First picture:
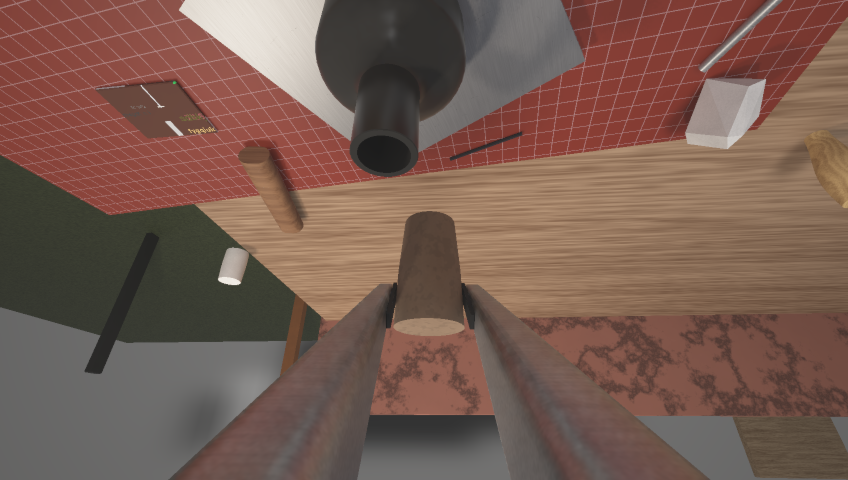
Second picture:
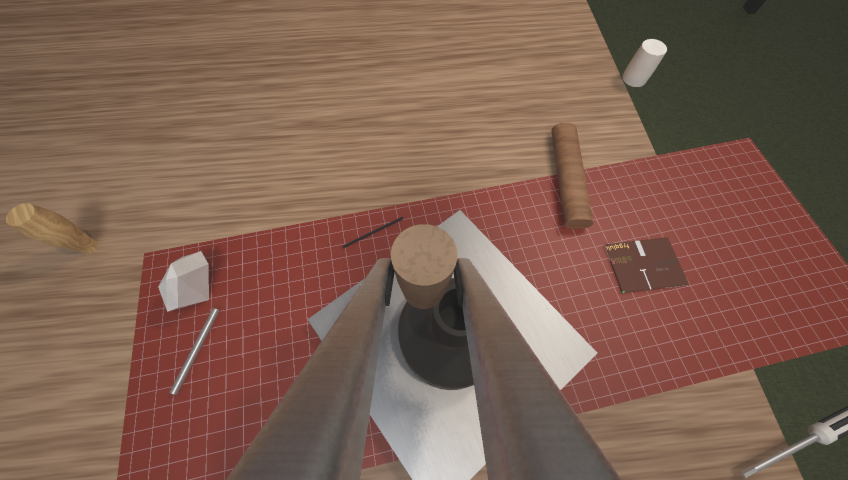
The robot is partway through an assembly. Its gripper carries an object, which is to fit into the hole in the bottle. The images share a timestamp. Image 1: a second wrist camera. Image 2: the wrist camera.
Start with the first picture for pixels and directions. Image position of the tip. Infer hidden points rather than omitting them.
(429, 224)
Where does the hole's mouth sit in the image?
(384, 155)
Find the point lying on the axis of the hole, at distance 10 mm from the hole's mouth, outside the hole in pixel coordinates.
(382, 172)
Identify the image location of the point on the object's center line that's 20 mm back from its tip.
(429, 270)
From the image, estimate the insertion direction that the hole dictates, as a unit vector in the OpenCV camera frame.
[0.01, -0.87, 0.49]
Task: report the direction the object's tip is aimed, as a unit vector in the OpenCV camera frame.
[0.02, -0.88, 0.47]
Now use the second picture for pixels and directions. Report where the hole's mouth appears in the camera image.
(459, 308)
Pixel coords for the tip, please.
(423, 288)
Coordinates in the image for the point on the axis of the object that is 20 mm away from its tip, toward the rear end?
(423, 273)
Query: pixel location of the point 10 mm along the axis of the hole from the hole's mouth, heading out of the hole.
(461, 304)
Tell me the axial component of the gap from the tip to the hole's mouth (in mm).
35.2
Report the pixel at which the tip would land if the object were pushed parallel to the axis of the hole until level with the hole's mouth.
(423, 306)
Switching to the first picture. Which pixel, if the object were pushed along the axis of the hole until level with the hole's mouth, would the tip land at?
(429, 157)
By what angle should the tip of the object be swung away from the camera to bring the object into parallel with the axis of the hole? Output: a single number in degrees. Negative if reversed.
1
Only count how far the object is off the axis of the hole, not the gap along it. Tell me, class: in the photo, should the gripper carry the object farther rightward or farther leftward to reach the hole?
It should carry it farther leftward.
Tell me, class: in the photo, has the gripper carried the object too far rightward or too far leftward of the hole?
It has carried it too far rightward.
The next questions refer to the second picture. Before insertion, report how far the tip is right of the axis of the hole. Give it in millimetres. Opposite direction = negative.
-20.4
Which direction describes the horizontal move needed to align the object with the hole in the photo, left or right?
Right
